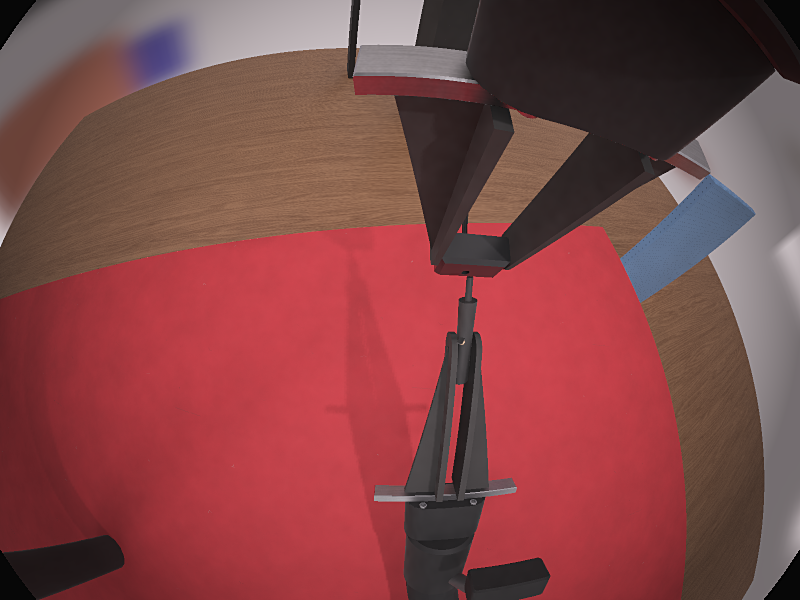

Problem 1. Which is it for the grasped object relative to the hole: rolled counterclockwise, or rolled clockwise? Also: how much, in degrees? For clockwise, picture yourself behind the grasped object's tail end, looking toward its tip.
Unclear from this view: somewhere between 4.0° counterclockwise and 49.0° counterclockwise. A closer look or another angle would help.
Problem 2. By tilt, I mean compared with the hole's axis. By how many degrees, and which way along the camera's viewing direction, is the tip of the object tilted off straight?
27.3° toward the camera
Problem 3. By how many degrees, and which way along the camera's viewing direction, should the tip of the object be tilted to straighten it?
27.3° away from the camera
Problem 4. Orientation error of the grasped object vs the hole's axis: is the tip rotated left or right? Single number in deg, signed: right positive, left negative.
5.7
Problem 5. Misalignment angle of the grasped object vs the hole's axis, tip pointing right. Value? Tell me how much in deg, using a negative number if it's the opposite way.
5.7
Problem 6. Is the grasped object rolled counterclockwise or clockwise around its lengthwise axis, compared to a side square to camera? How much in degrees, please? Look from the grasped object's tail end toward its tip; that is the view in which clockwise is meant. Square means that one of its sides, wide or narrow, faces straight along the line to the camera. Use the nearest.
Hard to tell from this view: probably between 28.0° clockwise and 16.0° counterclockwise. A closer look or another angle would help.
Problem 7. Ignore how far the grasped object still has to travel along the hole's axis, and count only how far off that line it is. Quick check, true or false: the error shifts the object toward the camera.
True
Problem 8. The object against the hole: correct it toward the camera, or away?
away
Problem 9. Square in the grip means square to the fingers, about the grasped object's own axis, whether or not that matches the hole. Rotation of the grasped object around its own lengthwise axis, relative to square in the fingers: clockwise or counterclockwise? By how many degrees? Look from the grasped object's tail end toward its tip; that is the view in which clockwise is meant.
Hard to tell from this view: somewhere between 3.0° clockwise and 41.0° counterclockwise. A closer look or another angle would help.
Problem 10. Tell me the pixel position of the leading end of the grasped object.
(470, 277)
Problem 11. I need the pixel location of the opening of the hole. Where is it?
(465, 272)
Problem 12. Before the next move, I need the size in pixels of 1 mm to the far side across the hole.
0.6
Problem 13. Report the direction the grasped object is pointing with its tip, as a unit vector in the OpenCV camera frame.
[0.03, -0.96, -0.27]
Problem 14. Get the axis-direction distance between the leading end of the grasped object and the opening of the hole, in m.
0.0052
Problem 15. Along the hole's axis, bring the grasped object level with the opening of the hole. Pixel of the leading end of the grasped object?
(469, 267)
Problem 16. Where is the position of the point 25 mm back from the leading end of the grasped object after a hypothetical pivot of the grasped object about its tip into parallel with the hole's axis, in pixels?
(470, 326)
